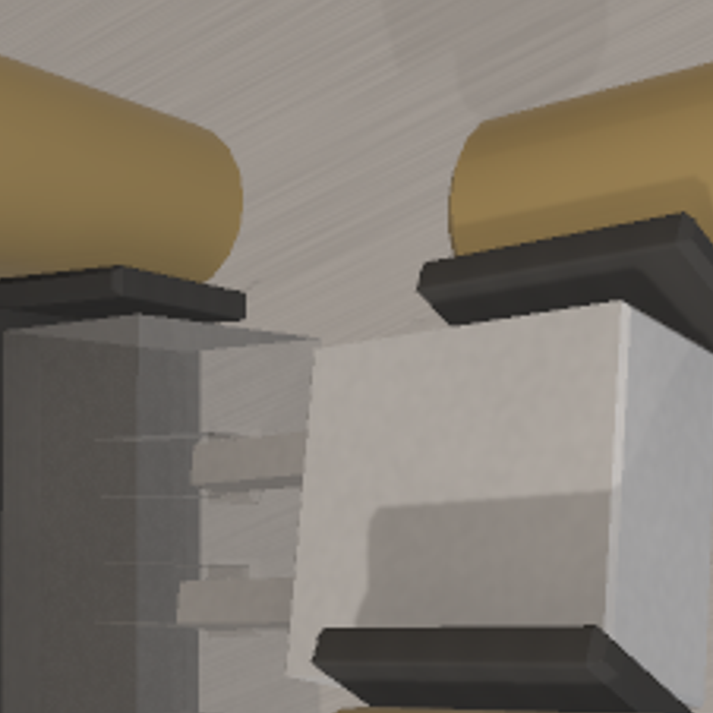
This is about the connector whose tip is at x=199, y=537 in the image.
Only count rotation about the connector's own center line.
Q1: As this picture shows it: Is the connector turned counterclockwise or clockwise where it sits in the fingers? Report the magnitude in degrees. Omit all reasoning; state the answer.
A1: Counterclockwise, 16 deg

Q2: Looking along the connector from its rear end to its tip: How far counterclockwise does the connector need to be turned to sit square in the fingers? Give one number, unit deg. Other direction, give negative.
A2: -16
